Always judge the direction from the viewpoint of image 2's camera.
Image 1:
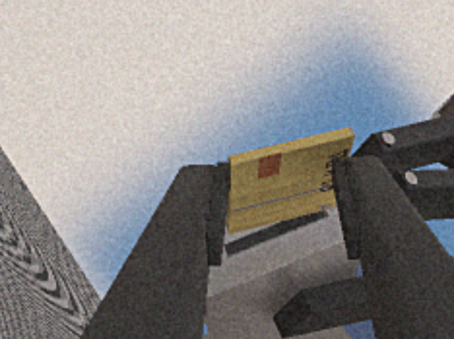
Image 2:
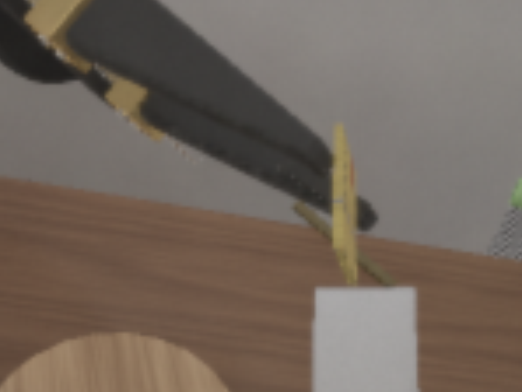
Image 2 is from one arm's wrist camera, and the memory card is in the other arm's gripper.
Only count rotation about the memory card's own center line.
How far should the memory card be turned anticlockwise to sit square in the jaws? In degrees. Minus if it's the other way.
15
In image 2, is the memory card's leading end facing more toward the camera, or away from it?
toward
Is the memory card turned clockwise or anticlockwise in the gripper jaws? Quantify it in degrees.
clockwise, 15°
